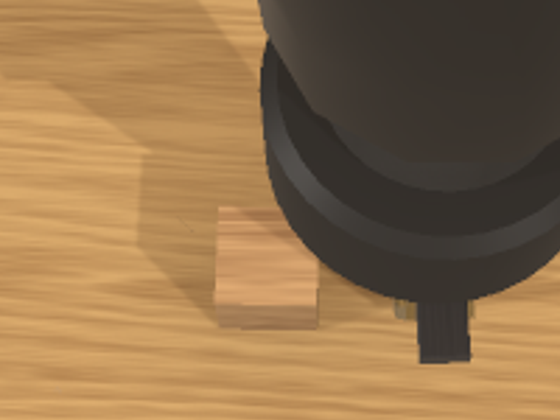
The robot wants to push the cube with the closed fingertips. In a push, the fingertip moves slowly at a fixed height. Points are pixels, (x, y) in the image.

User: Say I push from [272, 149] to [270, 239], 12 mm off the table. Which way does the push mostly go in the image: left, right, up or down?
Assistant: down

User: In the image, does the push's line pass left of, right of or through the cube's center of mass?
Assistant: Through it

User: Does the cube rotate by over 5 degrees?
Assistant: No.
